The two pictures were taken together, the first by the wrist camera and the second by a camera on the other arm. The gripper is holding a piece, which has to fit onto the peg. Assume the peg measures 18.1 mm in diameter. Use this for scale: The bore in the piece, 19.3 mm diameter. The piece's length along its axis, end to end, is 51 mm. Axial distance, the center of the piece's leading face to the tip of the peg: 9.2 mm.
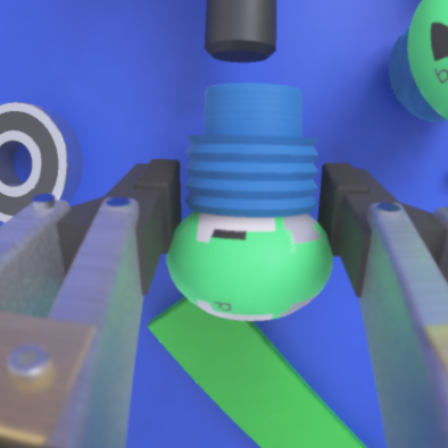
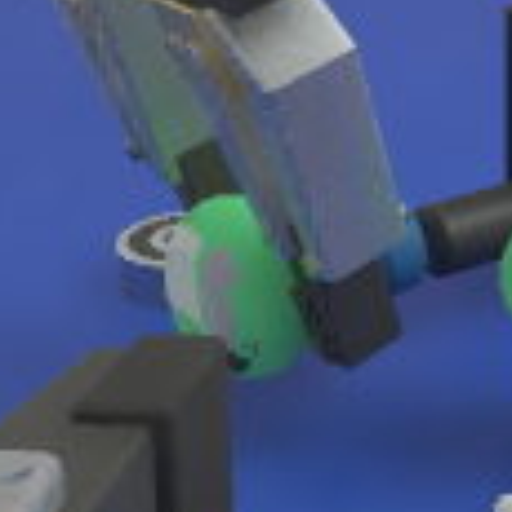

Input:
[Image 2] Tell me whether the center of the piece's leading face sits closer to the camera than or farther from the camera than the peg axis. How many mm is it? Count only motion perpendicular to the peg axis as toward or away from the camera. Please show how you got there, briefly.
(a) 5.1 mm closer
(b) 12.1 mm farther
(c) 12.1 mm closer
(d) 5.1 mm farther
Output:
Image 2: leading end at [398, 241], peg at [423, 244]
Image 1: leading end at [253, 90], peg at [240, 56]
Let g be the gap along the axis, d the offset away from image 2's camera, and s the offset downward in image 2
s ≈ -2.3 mm
In image 2 it looks 5.3 mm out along the axis: 0.86 g + 0.51 d = 5.3
In image 1 it looks 3.4 mm across the axis (right is positive): -0.88 d + 0.47 s = 3.4
Solving: g = 9.2 mm, d = -5.1 mm
Final answer: a
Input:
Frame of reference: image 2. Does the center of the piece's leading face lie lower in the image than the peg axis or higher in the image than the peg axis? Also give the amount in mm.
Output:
Higher, 2.3 mm
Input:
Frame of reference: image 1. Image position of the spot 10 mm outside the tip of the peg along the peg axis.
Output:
[238, 96]
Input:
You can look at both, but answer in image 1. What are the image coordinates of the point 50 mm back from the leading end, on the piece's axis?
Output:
[249, 296]
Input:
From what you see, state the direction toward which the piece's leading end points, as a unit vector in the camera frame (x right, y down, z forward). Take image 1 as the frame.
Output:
[0.02, -1.00, 0.02]
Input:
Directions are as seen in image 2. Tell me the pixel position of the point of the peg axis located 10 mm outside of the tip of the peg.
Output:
[388, 254]
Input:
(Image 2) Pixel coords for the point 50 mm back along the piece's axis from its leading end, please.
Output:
[196, 300]
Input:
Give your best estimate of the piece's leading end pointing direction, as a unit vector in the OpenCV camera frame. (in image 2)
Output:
[0.77, -0.27, 0.58]
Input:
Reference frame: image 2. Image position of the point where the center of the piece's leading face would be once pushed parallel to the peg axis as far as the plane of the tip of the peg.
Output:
[431, 231]
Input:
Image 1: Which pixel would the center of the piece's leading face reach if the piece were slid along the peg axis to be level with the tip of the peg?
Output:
[254, 53]
